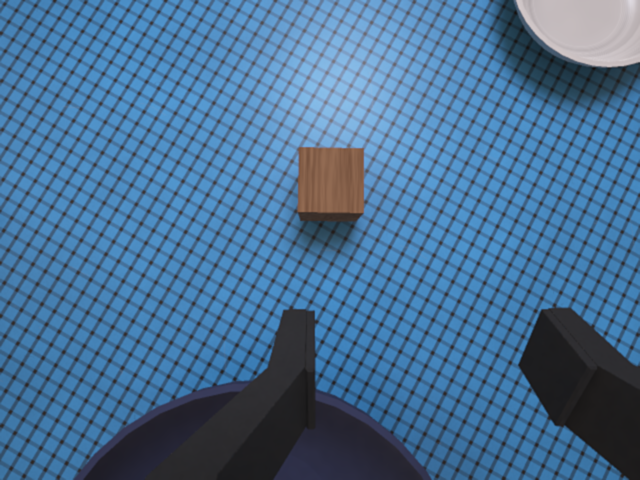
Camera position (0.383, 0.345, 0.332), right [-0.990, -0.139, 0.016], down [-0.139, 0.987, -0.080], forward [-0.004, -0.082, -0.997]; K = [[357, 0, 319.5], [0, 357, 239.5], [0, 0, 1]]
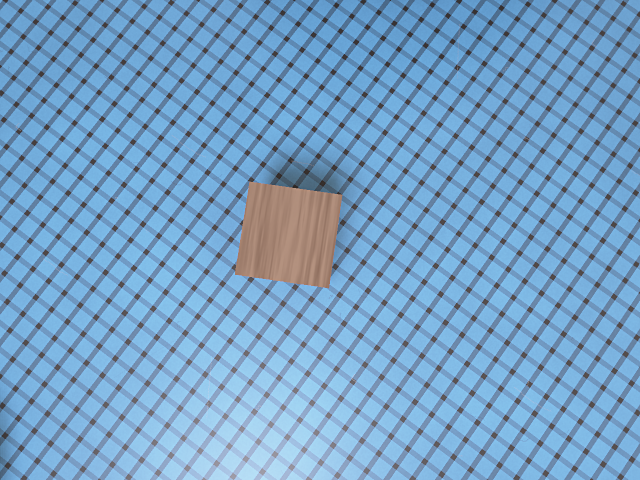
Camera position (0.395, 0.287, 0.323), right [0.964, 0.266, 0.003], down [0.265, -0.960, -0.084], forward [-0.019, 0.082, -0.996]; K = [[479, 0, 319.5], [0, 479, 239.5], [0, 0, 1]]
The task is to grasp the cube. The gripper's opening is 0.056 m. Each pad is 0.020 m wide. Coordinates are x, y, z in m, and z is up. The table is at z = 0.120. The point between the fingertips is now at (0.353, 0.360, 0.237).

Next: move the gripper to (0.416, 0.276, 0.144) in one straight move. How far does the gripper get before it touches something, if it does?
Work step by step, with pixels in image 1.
Path of the gripper's tip: (422, 338) to (271, 133)
Height above the table: 0.117 m to 0.024 m
After 0.118 m, a finger hits the cube at (355, 170).
Answer: About 0.118 m

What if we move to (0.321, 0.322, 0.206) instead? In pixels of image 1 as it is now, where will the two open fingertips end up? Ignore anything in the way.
(418, 229) and (574, 228)

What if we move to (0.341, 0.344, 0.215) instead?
(356, 282) and (526, 281)

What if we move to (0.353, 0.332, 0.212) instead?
(326, 242) and (490, 241)

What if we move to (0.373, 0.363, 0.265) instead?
(205, 372) and (509, 370)
